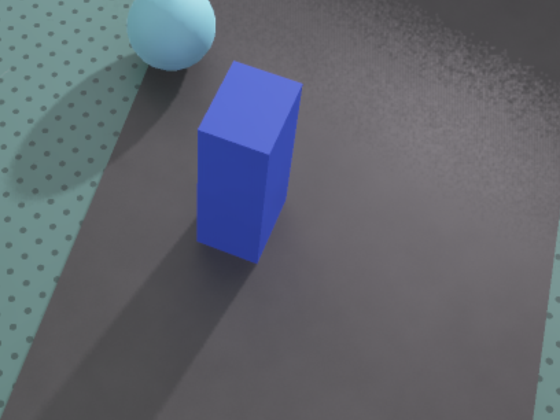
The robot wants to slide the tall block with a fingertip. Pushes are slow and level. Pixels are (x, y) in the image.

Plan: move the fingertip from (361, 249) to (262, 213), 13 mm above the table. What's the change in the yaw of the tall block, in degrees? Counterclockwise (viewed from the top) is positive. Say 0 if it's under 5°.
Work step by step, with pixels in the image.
In the image, it goes mostly left.
The center of mass is at (246, 167). Projected to the push's height, it's at (243, 206).
The push's line passes through the center of mass.
Pushing left, through the center of mass, slides it with almost no turn.
Answer: 0
